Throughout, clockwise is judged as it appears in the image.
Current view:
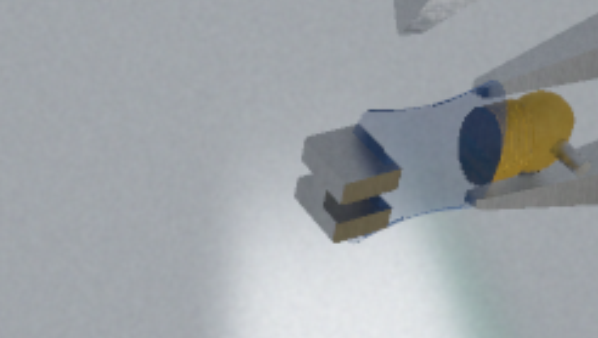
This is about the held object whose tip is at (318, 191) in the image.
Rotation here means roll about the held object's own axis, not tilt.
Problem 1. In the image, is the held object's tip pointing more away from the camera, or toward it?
Toward
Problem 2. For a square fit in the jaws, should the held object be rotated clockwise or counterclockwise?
Counterclockwise
